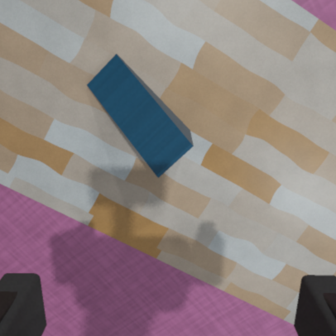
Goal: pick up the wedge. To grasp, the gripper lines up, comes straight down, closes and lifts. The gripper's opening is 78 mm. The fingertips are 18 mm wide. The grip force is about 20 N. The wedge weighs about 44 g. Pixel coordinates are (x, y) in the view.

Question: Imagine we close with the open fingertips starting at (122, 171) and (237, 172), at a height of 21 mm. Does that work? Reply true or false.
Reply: false
